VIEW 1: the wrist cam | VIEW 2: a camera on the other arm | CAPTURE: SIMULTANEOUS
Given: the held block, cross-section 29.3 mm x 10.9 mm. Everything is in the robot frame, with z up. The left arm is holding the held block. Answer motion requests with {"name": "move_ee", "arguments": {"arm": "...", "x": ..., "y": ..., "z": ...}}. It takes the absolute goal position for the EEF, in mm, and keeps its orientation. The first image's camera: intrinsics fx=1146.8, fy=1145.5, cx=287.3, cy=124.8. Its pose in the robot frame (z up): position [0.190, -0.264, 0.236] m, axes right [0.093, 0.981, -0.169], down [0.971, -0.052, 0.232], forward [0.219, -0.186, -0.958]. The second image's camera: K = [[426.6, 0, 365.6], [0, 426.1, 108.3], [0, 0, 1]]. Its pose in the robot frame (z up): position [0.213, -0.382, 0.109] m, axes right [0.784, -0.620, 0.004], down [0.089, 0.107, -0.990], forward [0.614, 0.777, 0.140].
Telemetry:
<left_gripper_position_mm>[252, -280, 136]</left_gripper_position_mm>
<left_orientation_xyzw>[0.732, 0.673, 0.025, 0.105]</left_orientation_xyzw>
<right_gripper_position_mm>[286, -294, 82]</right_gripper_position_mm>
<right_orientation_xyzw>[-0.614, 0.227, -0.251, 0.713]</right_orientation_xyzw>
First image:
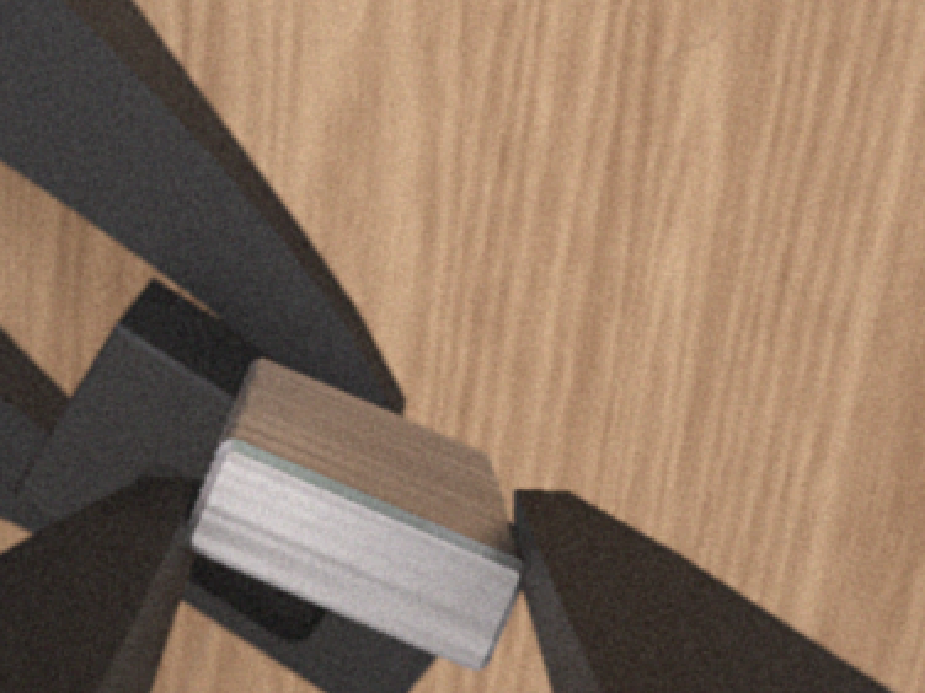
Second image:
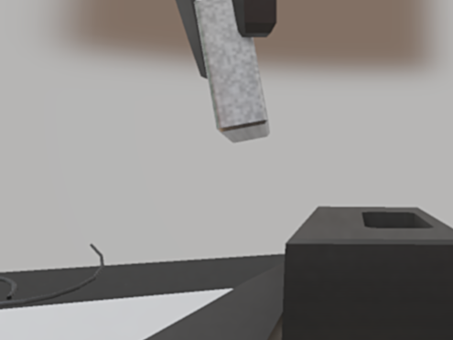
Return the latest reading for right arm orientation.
[-0.614, 0.227, -0.251, 0.713]

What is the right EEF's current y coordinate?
-294

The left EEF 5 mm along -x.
{"name": "move_ee", "arguments": {"arm": "left", "x": 247, "y": -280, "z": 136}}
